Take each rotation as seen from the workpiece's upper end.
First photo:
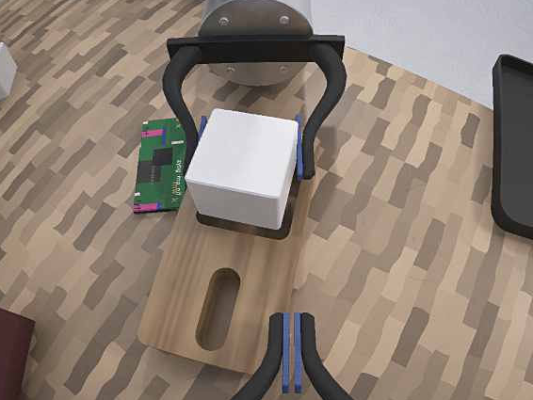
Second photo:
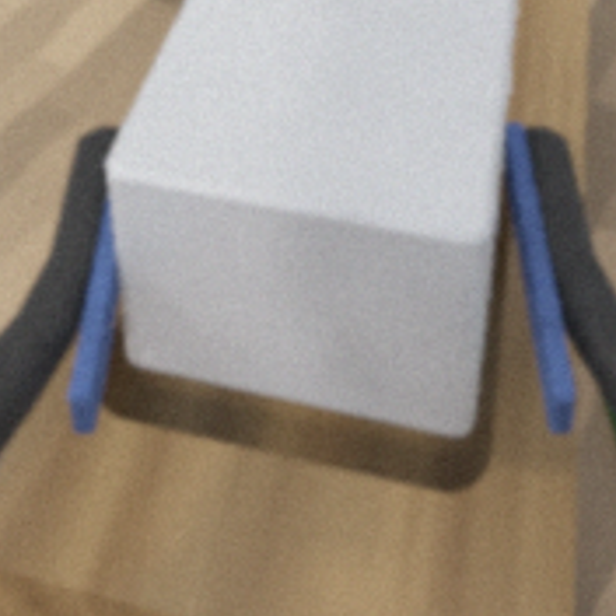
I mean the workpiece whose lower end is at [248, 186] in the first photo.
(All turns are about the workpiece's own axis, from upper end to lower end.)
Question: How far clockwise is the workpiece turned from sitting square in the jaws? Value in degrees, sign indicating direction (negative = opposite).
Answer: 12.8

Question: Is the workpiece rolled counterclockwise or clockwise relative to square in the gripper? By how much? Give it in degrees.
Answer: Clockwise, 12.8°
